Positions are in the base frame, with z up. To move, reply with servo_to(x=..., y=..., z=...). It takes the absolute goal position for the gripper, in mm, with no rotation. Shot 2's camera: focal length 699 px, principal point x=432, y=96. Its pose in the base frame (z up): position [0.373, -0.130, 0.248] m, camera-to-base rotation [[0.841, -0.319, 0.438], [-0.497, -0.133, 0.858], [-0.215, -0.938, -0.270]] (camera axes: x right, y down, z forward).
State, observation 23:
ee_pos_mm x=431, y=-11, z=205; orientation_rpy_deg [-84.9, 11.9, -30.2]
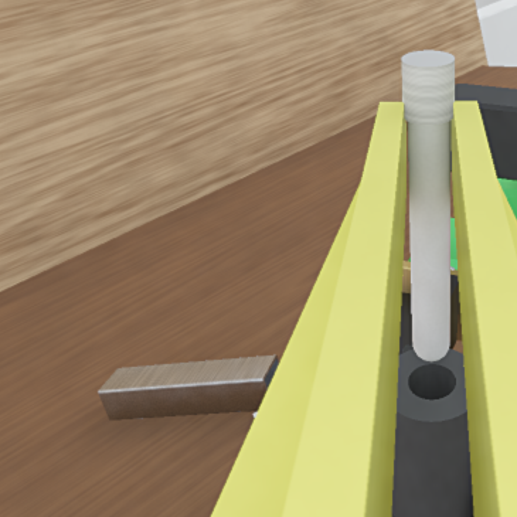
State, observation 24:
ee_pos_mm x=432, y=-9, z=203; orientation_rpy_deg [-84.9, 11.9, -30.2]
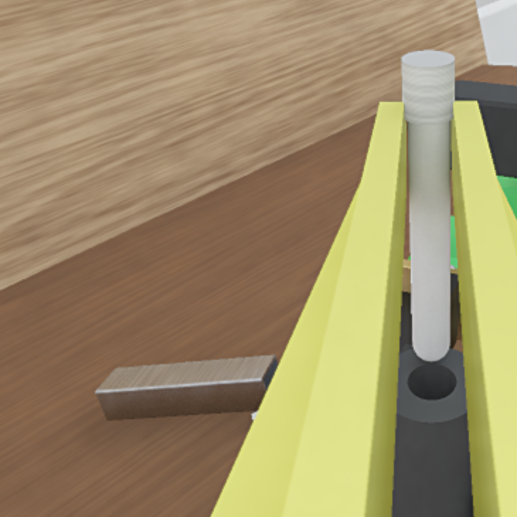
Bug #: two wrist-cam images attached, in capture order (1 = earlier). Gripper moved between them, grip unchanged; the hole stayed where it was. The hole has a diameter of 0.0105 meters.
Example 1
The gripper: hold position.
servo_to(x=432, y=-9, z=203)

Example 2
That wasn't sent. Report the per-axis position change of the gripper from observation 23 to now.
x=1, y=2, z=-2

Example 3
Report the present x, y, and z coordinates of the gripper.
x=432, y=-9, z=203

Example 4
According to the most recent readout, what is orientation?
[-84.9, 11.9, -30.2]
